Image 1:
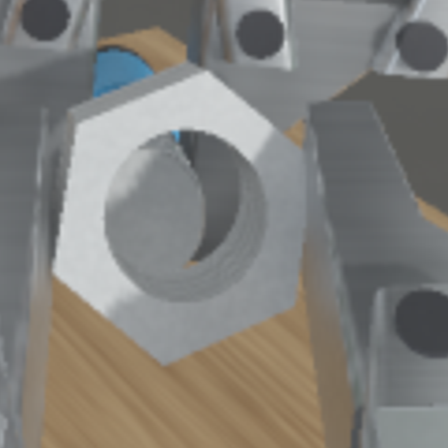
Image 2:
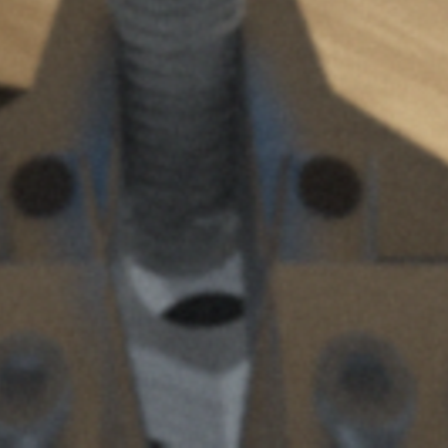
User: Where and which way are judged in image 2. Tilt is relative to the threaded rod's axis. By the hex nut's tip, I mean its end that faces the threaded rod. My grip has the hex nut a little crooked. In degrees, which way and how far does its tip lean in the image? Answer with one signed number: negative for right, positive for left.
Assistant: 4°

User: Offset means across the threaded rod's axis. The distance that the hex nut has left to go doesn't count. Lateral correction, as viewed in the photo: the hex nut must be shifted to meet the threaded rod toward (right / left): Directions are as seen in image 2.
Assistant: Left

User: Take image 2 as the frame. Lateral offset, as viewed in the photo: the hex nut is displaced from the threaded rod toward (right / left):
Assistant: Right

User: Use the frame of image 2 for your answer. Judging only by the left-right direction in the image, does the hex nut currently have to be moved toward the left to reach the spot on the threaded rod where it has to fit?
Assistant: Yes

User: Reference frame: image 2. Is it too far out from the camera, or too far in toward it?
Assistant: Too far in toward the camera, 2 mm.

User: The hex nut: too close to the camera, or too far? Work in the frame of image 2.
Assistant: Too close

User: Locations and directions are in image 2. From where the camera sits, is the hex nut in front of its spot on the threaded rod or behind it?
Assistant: in front
